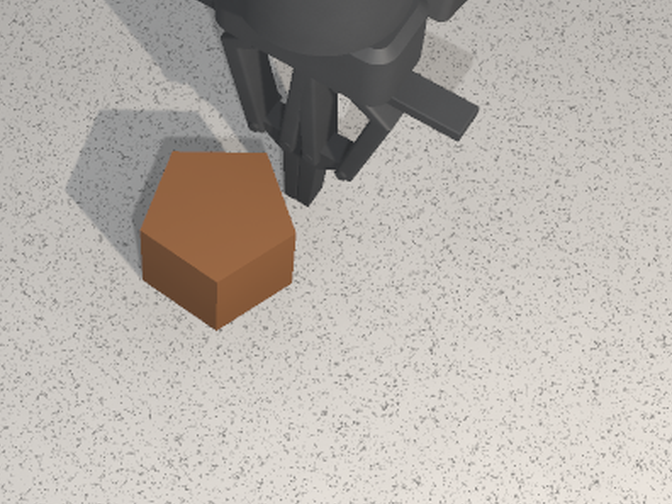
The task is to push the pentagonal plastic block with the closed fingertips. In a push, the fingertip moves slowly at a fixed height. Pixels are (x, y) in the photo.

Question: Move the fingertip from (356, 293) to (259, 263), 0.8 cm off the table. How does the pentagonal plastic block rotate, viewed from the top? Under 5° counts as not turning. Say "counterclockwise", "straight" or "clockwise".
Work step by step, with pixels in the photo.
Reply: In the photo, it goes mostly left.
The center of mass is at (218, 235). Projected to the push's height, it's at (217, 251).
The push's line passes through the center of mass.
Pushing left, through the center of mass, slides it with almost no turn.
Answer: straight
